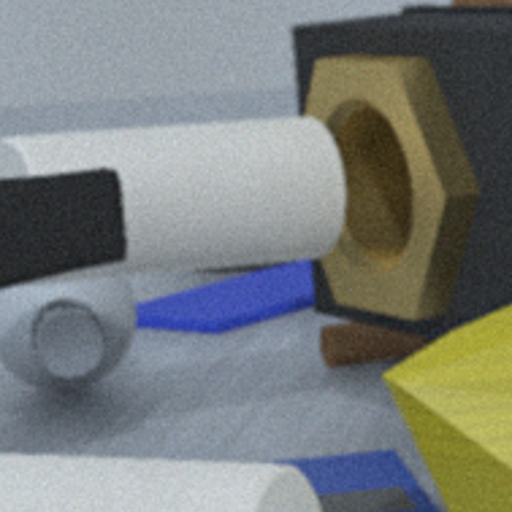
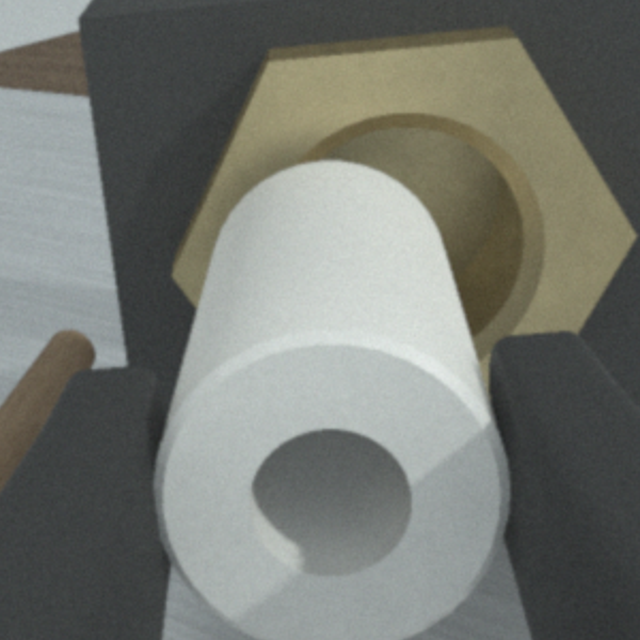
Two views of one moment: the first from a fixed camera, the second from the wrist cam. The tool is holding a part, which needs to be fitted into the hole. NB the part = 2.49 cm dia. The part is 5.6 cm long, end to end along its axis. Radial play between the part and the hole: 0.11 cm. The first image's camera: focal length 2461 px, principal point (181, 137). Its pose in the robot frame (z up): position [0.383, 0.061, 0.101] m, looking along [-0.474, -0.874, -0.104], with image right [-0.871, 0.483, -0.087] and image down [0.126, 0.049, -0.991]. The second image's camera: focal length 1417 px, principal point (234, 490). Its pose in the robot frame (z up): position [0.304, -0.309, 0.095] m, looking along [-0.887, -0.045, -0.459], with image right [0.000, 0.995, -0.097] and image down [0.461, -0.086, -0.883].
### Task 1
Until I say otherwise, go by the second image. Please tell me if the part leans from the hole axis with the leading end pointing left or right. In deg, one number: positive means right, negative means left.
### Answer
1.1

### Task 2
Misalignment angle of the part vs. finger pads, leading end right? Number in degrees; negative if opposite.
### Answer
1.5

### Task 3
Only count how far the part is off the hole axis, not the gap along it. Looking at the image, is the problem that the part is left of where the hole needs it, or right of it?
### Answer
It's left of it.

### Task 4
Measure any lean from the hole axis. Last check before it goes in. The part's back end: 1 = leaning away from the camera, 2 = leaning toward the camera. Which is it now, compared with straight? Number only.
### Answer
2

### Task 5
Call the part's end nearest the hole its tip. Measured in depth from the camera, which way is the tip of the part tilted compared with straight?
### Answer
Away from the camera
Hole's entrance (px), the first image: (364, 186)
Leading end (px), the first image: (309, 187)
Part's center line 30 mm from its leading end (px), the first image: (154, 200)
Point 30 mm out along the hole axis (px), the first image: (211, 210)
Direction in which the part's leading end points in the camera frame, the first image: [0.90, -0.07, 0.43]
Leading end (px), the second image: (328, 279)
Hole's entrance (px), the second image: (401, 256)
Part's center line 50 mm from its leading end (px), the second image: (330, 467)
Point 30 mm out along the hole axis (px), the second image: (427, 361)
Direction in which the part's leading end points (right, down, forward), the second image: [0.06, -0.41, 0.91]
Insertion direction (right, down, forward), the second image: [0.03, -0.46, 0.89]
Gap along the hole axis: 6.1 mm
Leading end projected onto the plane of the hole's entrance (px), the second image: (326, 261)
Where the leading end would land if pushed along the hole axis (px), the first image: (339, 182)

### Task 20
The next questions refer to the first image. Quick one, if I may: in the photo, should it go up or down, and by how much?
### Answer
Down, 1.4 mm
